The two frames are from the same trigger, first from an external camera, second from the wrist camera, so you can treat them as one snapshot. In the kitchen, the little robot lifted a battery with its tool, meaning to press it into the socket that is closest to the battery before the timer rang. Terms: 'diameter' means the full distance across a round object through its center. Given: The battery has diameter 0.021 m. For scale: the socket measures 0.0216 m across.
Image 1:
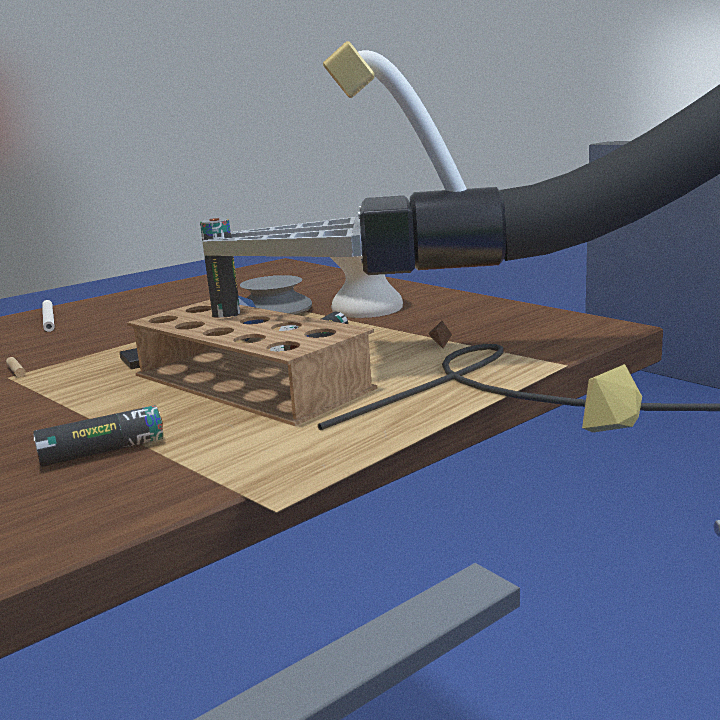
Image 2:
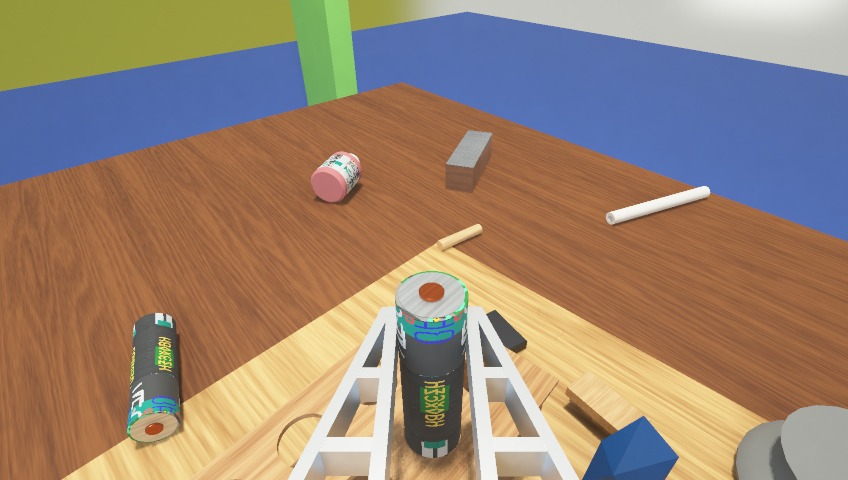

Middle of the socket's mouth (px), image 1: (226, 314)
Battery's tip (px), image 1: (226, 314)
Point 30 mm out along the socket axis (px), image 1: (221, 275)
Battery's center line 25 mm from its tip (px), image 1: (222, 281)
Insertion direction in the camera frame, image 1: [0.07, 0.95, 0.31]
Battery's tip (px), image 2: (432, 431)
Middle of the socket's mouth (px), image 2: (432, 431)
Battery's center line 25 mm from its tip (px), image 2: (432, 390)
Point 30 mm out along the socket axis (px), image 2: (432, 381)
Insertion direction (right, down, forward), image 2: [0.02, 0.81, 0.59]
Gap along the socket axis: 0.2 mm
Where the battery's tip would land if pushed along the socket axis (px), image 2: (432, 431)
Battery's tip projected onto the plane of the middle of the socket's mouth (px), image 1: (226, 314)
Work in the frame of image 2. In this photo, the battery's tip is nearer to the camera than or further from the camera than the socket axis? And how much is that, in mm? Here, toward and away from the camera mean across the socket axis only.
0.1 mm nearer
